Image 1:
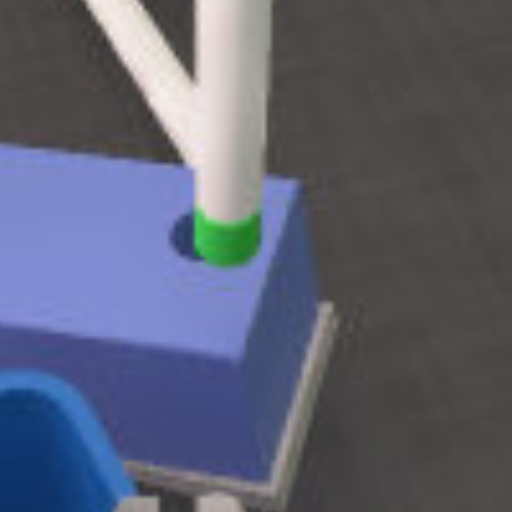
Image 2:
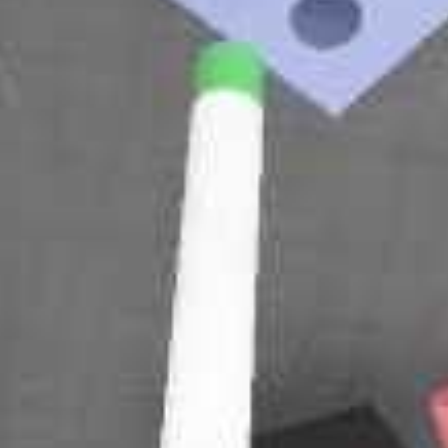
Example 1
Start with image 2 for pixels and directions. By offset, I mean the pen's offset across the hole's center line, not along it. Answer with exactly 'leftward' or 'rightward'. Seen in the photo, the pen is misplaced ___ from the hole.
leftward

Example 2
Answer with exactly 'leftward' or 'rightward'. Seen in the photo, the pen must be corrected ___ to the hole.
rightward

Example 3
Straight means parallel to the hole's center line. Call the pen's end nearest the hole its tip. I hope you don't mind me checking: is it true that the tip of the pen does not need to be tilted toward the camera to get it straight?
Yes

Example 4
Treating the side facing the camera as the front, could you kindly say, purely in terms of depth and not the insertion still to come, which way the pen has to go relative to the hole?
Toward the back

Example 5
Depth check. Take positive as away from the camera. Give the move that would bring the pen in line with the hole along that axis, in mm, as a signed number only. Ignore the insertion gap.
+1.7

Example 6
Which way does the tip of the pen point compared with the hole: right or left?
Right

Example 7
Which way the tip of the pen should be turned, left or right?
It should be turned to the left.
